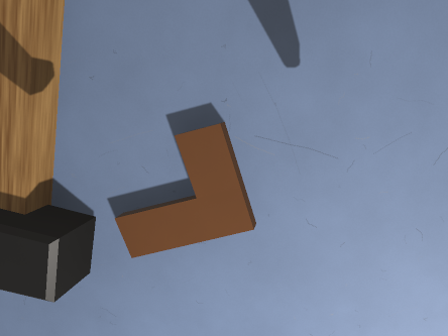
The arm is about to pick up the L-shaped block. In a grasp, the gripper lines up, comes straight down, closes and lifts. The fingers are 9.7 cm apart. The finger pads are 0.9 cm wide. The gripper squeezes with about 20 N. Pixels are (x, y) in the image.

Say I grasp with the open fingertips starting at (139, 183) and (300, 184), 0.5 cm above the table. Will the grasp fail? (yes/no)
no
